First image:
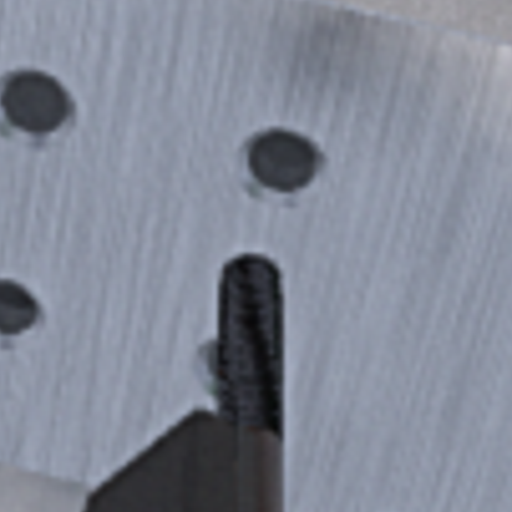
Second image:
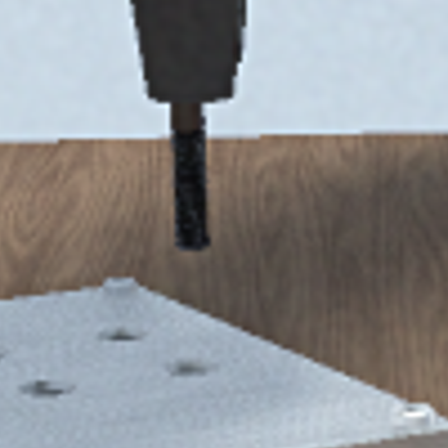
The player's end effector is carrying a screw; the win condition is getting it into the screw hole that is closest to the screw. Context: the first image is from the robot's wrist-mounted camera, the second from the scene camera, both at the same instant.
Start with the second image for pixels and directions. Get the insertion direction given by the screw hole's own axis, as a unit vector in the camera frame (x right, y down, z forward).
[0.05, 0.97, 0.22]
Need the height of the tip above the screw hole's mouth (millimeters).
21.2 mm
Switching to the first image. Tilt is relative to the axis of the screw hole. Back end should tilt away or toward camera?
toward
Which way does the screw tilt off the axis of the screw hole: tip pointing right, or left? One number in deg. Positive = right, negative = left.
-9.4
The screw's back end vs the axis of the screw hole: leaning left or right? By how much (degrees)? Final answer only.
right, 9.4°
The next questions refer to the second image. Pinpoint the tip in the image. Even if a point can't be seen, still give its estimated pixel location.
[192, 245]
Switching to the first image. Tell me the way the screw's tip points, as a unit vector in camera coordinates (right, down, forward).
[0.00, -0.56, 0.83]
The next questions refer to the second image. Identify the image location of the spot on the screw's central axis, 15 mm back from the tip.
[189, 163]
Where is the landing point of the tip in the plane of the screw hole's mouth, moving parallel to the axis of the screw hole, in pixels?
[195, 366]
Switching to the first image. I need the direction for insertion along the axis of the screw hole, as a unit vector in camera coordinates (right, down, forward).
[0.14, -0.44, 0.89]
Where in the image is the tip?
[250, 275]
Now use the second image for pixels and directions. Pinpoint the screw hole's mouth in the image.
[191, 367]
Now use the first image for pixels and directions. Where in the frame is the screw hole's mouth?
[281, 168]
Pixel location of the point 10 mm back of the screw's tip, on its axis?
[250, 351]
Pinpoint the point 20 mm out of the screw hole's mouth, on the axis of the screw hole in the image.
[253, 276]
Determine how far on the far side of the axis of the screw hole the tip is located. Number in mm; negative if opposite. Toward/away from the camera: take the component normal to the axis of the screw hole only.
-0.9
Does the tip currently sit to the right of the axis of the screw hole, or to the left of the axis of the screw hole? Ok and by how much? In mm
left, 0.2 mm
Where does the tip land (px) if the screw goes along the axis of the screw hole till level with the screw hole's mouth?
[280, 160]
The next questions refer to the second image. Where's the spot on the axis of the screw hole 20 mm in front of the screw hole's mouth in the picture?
[188, 253]
